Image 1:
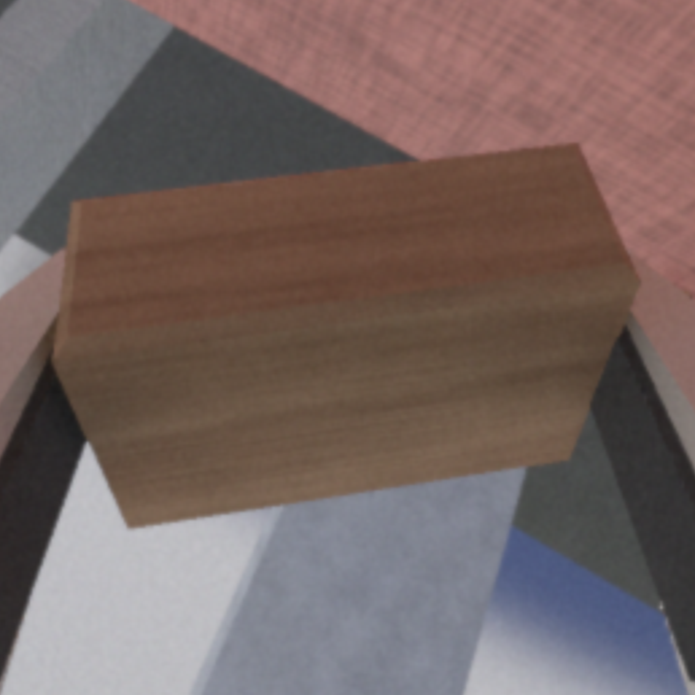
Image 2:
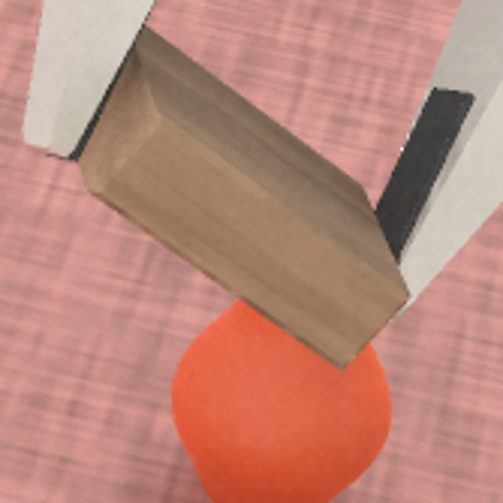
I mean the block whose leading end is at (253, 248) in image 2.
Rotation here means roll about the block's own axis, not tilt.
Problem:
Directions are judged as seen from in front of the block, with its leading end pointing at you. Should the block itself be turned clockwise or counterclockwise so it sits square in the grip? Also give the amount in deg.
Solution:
counterclockwise, 8°

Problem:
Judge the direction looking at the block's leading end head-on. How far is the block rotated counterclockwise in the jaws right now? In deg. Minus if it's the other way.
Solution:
-8

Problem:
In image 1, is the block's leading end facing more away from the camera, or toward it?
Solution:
away
